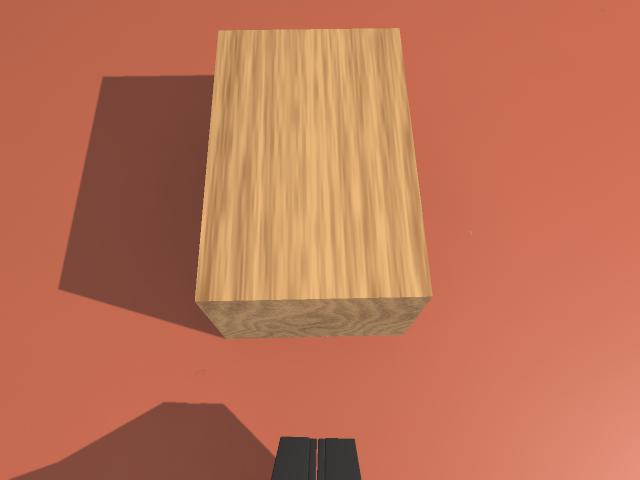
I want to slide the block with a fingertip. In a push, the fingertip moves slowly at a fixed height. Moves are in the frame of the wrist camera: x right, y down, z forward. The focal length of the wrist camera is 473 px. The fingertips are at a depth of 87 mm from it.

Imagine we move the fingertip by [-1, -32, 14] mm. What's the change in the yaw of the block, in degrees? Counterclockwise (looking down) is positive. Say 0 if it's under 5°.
0
